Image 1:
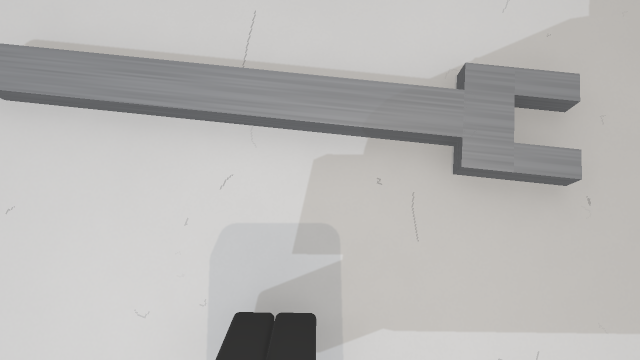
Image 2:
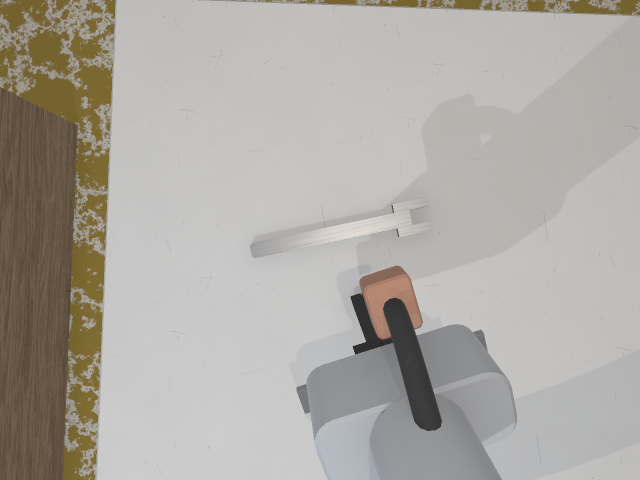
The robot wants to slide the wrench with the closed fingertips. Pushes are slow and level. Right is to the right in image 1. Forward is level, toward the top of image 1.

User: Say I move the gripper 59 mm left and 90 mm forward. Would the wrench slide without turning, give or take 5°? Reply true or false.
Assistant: false
